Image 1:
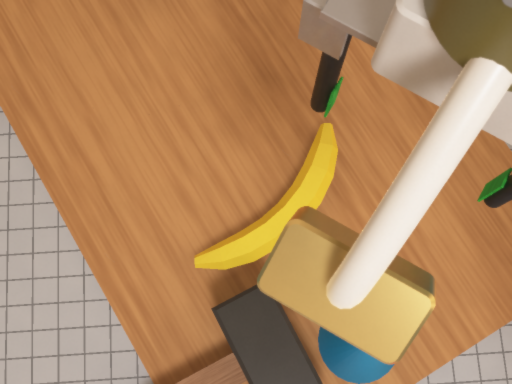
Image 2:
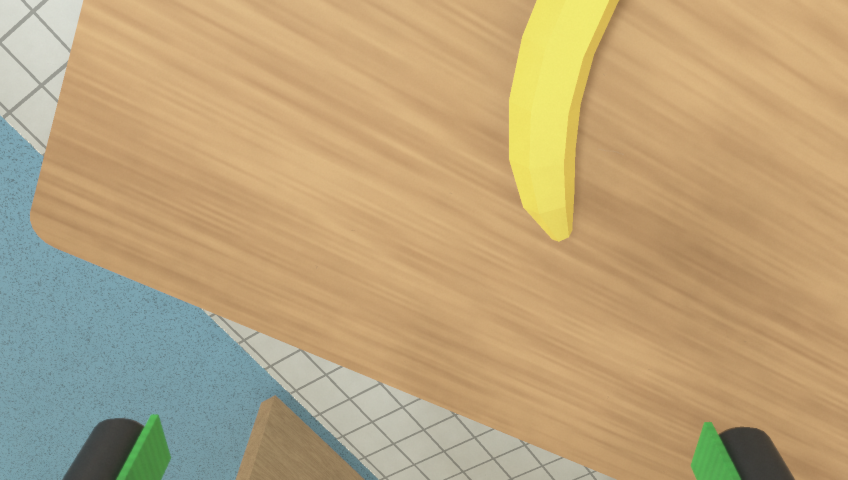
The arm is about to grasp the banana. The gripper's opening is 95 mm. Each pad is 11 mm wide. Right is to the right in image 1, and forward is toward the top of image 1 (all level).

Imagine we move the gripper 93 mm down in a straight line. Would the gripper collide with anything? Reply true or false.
false
